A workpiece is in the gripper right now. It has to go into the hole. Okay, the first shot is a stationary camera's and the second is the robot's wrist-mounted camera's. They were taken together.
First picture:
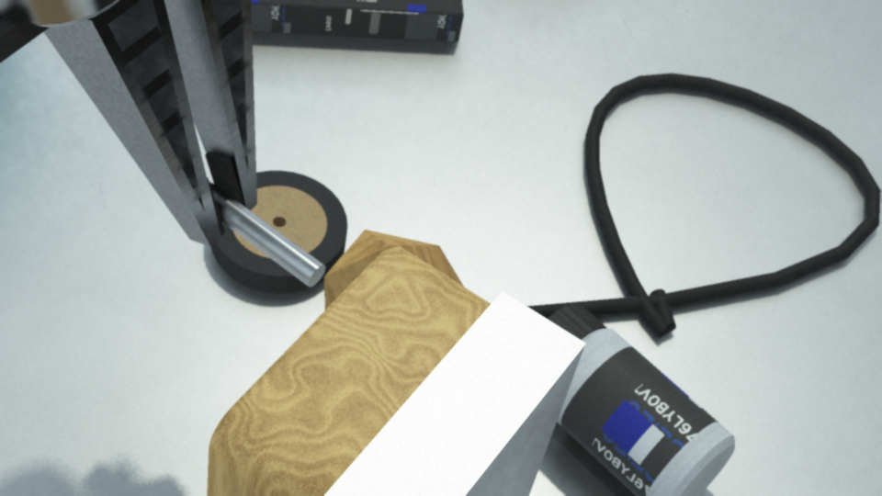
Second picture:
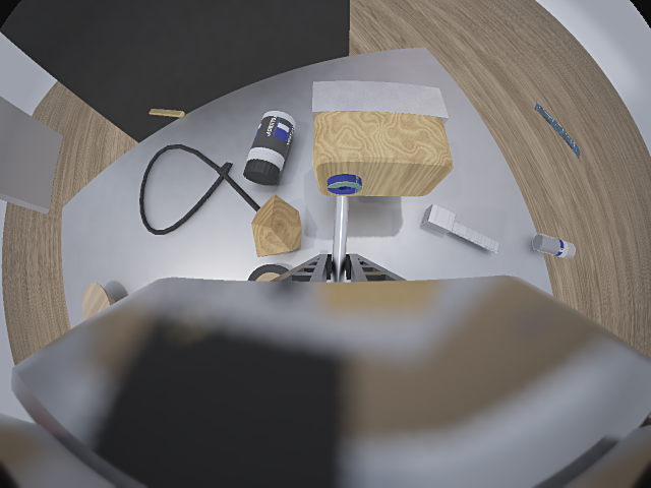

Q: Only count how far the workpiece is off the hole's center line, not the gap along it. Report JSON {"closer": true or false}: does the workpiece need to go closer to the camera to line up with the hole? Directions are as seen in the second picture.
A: {"closer": false}
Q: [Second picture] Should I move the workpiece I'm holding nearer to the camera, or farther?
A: I should move it farther.
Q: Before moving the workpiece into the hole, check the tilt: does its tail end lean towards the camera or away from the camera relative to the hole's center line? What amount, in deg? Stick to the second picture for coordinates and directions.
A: Towards, 1°
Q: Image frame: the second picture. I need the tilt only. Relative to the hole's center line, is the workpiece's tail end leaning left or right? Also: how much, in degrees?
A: Left, 4°
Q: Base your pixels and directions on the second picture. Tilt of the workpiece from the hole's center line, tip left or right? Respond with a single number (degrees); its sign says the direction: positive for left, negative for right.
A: -4
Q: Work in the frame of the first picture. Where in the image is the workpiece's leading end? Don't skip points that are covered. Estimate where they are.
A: (316, 276)
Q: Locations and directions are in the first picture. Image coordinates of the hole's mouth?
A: (337, 319)
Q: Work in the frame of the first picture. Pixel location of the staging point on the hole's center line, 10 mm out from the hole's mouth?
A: (307, 300)
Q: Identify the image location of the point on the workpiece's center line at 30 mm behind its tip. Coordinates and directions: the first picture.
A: (233, 214)
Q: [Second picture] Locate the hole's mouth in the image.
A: (344, 189)
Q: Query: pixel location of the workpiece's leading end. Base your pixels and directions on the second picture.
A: (342, 198)
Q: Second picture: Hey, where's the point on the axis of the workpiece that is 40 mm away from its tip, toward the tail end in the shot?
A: (338, 273)
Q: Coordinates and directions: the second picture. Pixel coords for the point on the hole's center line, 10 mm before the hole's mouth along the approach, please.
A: (345, 205)
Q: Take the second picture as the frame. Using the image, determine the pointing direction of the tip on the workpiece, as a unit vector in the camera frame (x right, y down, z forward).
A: [0.06, -0.99, 0.15]
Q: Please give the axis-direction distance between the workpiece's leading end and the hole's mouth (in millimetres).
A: 9.1 mm
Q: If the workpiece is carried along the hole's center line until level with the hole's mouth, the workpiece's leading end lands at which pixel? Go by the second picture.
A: (341, 182)
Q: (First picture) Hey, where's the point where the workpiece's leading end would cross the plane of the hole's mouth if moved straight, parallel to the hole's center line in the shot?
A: (344, 293)
